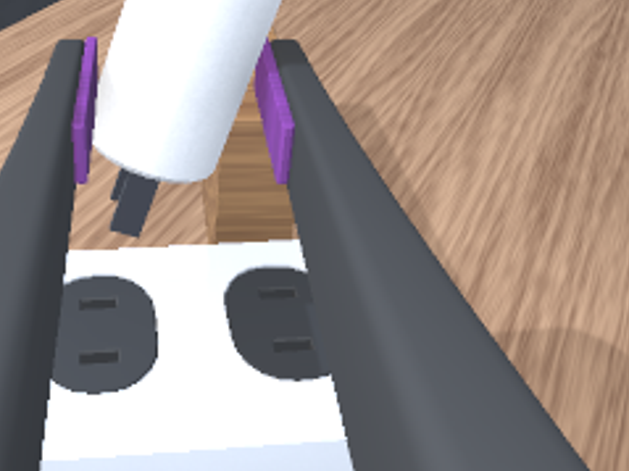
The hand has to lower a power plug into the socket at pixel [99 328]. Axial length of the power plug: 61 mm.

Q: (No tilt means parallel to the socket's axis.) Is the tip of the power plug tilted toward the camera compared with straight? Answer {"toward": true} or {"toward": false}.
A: {"toward": true}
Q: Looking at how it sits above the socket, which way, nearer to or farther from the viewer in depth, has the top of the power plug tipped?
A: Away from the viewer
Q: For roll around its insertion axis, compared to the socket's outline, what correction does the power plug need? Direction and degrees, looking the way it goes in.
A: Counterclockwise 4°
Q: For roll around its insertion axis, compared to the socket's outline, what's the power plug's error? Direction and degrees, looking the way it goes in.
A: Clockwise 4°
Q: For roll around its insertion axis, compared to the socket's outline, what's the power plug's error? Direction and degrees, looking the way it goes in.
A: Clockwise 4°
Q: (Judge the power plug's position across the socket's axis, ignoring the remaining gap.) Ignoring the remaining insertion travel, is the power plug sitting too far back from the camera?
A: Yes.
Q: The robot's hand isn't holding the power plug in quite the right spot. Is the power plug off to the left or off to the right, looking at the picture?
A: It's off to the right.
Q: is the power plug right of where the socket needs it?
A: yes
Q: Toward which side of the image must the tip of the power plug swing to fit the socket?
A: Right
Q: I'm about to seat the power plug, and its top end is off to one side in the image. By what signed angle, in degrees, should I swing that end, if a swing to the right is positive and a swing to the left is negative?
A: -19°
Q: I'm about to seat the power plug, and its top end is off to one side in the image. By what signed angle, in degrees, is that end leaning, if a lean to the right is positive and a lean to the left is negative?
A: 19°
